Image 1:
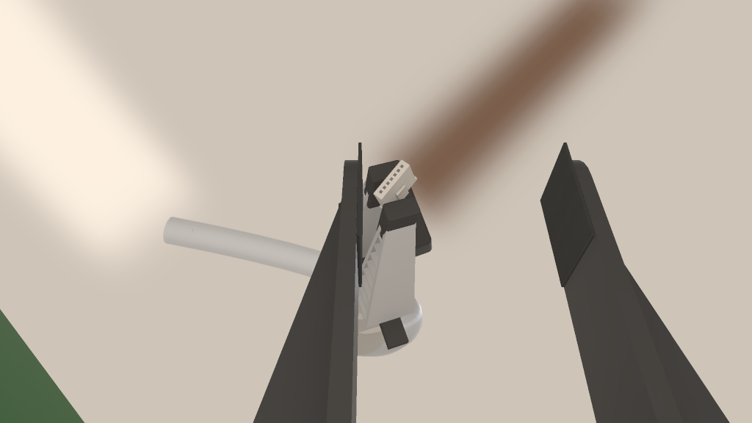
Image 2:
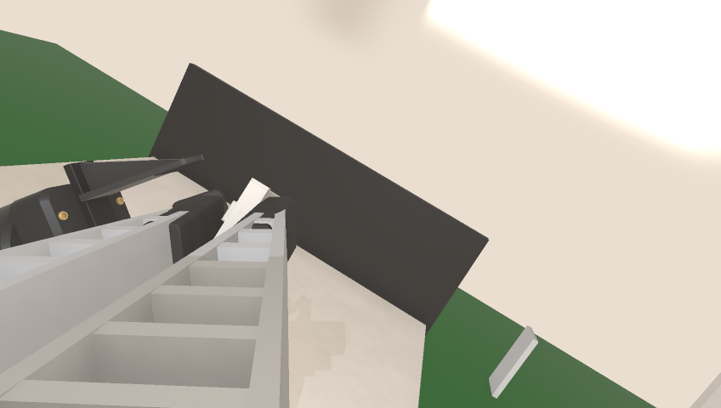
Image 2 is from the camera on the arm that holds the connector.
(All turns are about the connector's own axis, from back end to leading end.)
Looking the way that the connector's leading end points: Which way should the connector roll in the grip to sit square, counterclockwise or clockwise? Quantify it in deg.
Counterclockwise, 30 degrees
